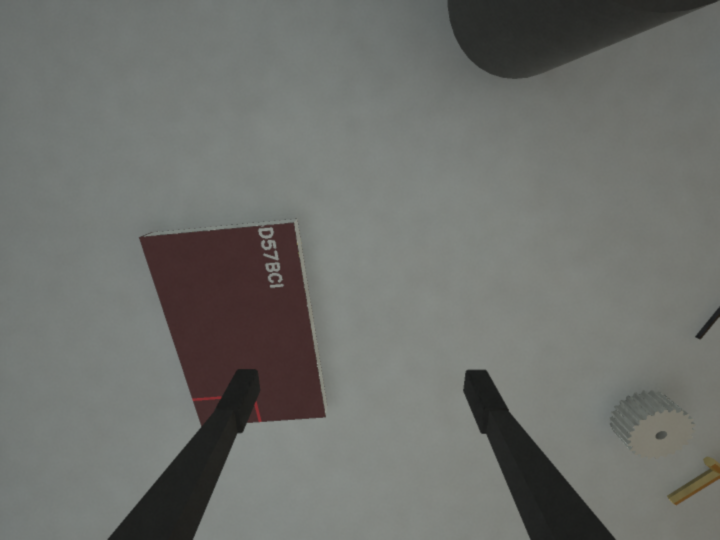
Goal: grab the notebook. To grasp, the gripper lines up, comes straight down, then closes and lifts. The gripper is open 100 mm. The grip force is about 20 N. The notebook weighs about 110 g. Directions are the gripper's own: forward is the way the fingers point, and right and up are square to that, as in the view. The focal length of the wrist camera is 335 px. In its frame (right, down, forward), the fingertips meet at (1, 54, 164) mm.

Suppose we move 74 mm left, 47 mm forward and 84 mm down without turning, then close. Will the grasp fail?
Yes

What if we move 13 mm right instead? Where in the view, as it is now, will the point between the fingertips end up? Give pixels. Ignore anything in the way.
(387, 380)

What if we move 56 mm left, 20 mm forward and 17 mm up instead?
(254, 328)

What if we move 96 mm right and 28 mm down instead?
(547, 425)

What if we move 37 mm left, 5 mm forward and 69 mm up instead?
(275, 240)
